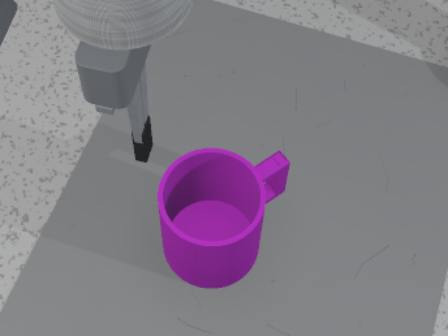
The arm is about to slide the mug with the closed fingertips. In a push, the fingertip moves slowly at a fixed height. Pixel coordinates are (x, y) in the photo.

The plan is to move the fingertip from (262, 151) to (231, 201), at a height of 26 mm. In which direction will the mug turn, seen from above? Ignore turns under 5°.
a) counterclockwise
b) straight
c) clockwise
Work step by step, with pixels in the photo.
In the photo, it goes mostly down.
The center of mass is at (218, 218). Projected to the push's height, it's at (217, 223).
The push's line passes through the center of mass.
Pushing down, through the center of mass, slides it with almost no turn.
Answer: b
